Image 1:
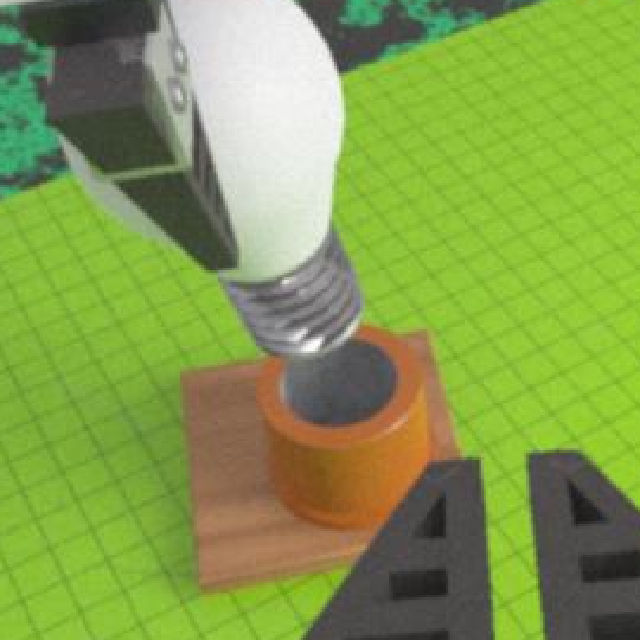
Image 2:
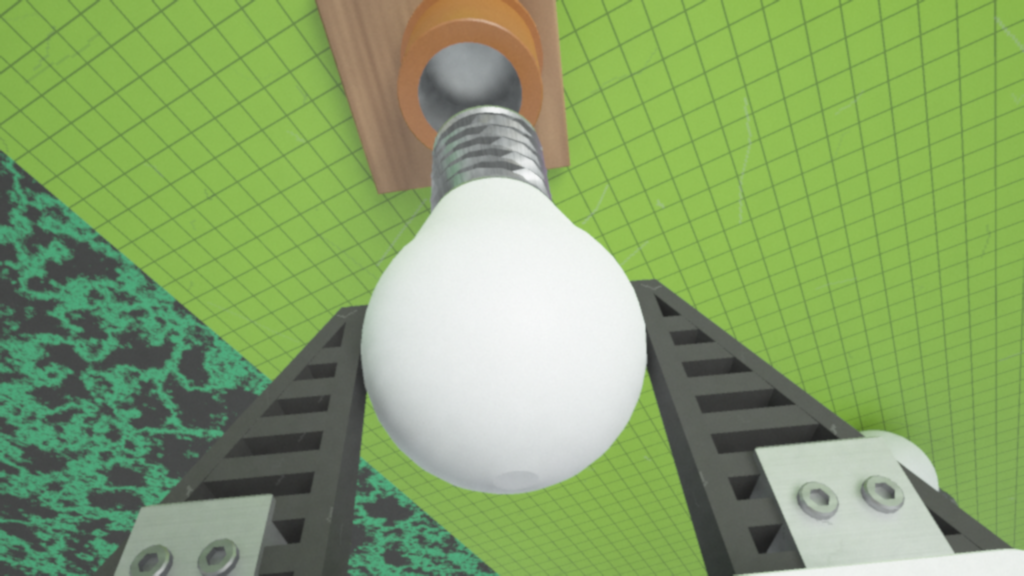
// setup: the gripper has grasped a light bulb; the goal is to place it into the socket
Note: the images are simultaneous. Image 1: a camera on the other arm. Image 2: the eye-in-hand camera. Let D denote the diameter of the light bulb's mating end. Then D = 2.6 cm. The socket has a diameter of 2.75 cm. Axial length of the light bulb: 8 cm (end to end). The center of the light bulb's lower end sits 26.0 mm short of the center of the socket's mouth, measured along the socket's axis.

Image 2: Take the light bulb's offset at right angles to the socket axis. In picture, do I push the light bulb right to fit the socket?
No

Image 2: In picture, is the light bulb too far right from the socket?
Yes

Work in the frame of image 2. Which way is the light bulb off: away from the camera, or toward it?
away

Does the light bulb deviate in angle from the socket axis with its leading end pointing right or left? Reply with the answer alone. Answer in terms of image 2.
left

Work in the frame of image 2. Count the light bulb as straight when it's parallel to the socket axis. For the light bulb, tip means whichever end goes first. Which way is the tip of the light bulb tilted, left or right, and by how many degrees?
Left, 3 degrees

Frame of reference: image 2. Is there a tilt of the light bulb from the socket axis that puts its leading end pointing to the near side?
yes

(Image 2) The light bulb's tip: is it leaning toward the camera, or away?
toward
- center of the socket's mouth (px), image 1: [339, 381]
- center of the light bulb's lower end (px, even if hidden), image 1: [309, 316]
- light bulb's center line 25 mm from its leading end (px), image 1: [266, 234]
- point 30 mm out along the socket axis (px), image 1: [321, 288]
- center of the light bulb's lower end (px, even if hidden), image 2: [486, 150]
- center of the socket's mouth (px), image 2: [470, 96]
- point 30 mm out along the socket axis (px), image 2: [467, 146]
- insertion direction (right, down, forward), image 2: [-0.03, -0.63, 0.78]
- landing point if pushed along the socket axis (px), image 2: [486, 107]
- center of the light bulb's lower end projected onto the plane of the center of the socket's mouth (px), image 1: [325, 396]

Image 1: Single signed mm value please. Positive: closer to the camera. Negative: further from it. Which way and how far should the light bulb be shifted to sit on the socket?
-4

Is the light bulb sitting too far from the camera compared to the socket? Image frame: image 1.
No
